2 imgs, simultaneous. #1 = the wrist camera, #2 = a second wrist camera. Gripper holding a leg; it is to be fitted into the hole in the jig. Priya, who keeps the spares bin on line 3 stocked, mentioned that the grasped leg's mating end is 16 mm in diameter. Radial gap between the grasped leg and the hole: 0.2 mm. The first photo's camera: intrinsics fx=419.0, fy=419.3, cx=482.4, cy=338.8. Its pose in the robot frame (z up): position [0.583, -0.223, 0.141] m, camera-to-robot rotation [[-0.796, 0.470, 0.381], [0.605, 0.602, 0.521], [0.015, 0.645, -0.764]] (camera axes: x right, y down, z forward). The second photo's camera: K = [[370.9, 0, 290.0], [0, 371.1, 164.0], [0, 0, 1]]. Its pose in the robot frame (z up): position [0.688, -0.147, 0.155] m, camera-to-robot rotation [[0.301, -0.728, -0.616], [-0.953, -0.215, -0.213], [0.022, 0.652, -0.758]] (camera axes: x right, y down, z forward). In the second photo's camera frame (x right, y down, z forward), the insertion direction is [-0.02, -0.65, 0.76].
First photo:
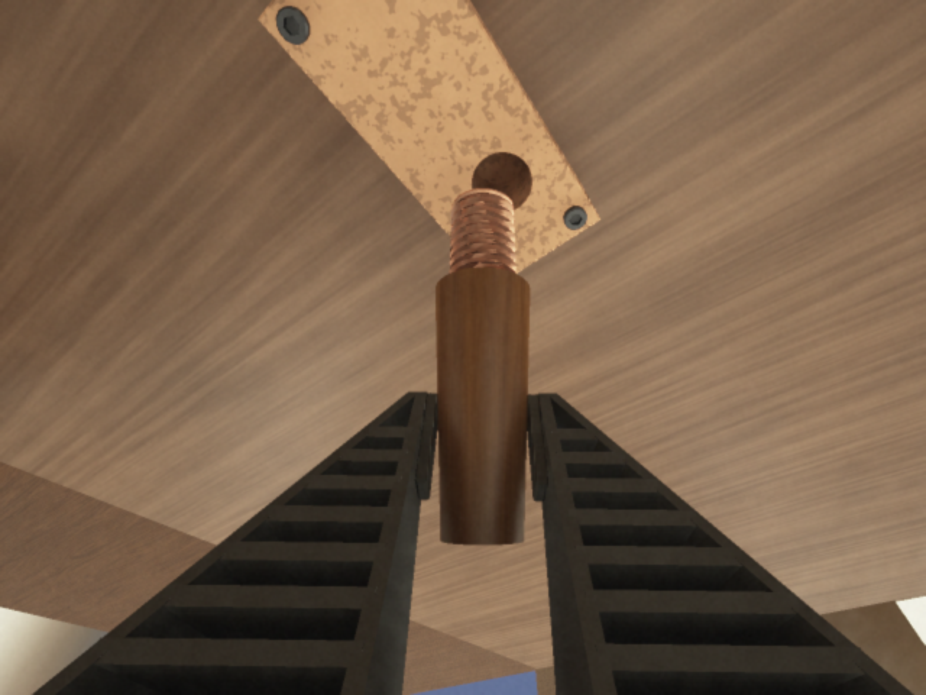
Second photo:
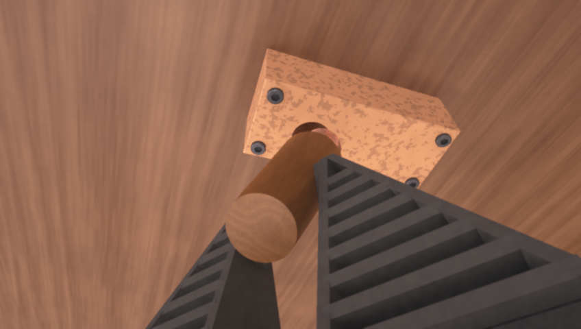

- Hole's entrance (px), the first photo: (501, 184)
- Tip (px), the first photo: (482, 208)
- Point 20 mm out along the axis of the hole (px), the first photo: (506, 215)
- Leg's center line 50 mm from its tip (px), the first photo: (482, 408)
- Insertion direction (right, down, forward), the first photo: [-0.02, -0.65, 0.76]
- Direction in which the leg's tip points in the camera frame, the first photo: [0.00, -0.94, 0.35]
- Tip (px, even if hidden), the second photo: (322, 147)
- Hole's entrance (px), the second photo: (310, 137)
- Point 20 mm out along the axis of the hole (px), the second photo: (314, 168)
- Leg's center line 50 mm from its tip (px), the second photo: (290, 189)
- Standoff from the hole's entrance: 1.2 cm
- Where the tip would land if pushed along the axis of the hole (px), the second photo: (319, 129)
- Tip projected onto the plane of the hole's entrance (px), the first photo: (482, 189)

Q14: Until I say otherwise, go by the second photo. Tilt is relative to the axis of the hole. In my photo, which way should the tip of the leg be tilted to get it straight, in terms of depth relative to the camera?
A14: Toward the camera

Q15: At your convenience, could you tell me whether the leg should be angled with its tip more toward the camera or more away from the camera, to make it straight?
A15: Toward

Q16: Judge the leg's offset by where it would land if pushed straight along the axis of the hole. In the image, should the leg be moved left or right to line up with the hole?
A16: Left

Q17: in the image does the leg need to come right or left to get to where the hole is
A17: left

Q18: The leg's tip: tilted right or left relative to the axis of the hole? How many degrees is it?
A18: Right, 12 deg

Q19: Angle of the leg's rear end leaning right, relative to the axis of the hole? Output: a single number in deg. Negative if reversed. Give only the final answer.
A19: -12

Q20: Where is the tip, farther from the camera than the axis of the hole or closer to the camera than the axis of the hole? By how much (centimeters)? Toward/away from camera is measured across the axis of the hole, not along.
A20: Closer, 0.4 cm

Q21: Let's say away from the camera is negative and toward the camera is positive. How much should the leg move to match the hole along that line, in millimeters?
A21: -4 mm

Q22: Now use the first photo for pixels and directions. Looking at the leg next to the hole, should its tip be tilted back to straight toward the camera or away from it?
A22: Its tip should be tilted back away from the camera.

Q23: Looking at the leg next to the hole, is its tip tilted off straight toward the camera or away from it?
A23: Its tip is tilted off toward the camera.
